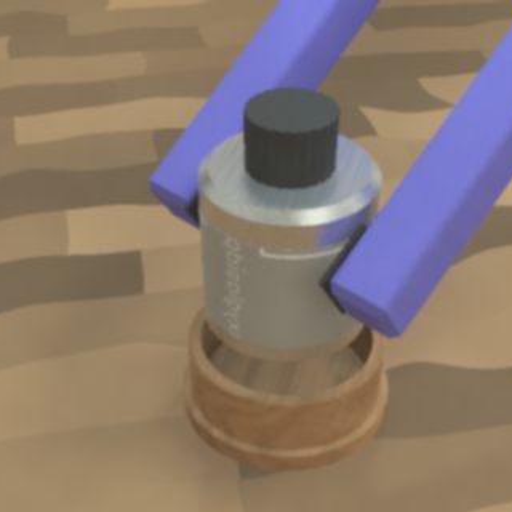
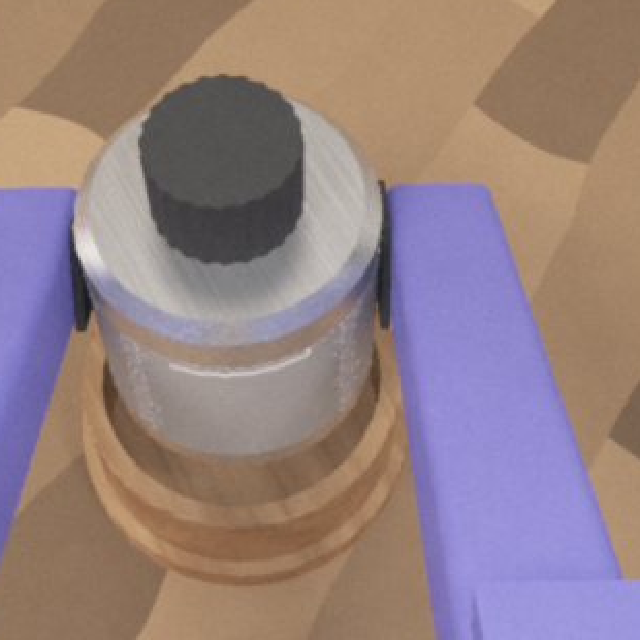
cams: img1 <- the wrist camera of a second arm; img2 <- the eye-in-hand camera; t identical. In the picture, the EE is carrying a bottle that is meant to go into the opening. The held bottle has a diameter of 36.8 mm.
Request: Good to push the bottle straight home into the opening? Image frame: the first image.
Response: Yes. It's lined up and straight, so push it straight in.
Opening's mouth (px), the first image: [286, 335]
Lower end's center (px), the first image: [285, 313]
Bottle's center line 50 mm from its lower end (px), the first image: [291, 111]
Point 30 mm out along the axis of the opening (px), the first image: [290, 226]
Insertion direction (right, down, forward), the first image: [-0.01, 0.73, 0.69]
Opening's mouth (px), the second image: [241, 371]
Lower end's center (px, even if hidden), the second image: [242, 348]
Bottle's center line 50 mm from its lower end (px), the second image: [221, 141]
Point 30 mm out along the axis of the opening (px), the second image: [232, 268]
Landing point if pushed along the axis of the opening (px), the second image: [244, 368]
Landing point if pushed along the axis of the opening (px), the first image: [284, 335]
